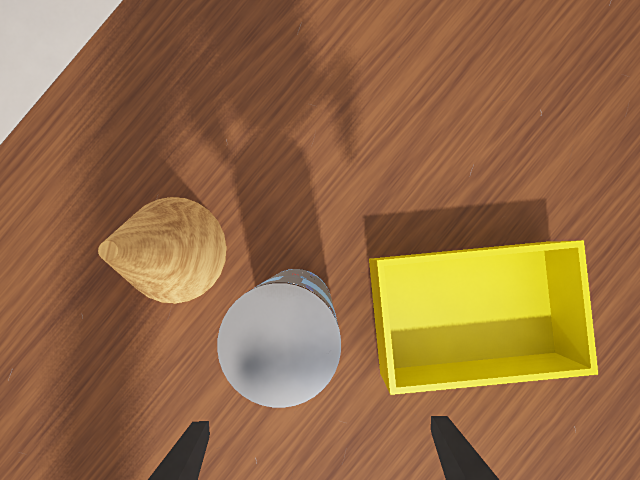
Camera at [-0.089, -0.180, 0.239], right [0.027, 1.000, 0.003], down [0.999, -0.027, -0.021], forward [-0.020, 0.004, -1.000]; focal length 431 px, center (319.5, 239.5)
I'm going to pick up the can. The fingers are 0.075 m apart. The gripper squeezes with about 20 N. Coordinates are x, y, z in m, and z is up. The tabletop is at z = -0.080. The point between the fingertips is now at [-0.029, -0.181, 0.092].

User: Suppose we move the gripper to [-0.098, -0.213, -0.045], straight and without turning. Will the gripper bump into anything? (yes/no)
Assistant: yes

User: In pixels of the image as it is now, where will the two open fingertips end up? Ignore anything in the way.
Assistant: [211, 237] and [325, 235]

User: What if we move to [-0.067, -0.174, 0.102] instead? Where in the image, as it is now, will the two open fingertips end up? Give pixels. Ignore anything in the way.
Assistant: [222, 320] and [458, 315]

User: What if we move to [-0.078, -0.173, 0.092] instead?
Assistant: [231, 283] and [451, 278]

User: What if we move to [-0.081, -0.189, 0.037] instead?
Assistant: [220, 268] and [380, 264]

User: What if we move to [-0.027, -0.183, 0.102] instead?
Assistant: [194, 449] and [432, 444]
